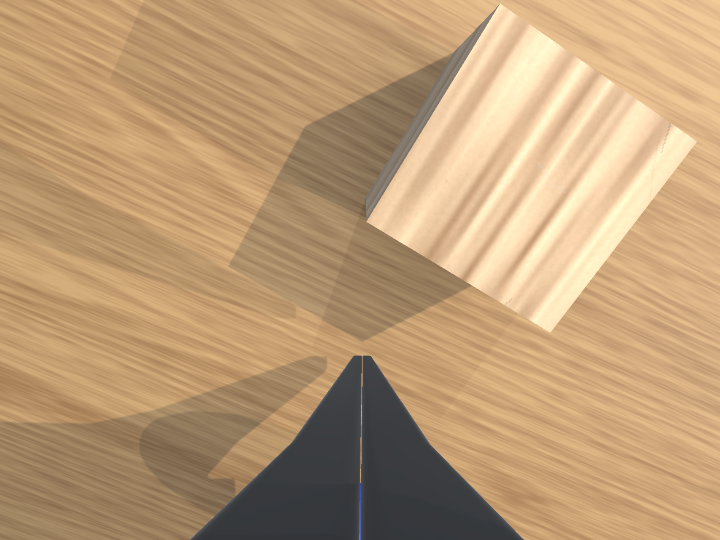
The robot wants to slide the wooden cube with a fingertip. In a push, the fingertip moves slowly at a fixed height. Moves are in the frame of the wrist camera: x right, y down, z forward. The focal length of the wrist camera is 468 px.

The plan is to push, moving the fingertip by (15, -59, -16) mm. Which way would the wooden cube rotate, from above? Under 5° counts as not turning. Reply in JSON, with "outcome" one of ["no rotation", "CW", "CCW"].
{"outcome": "CW"}
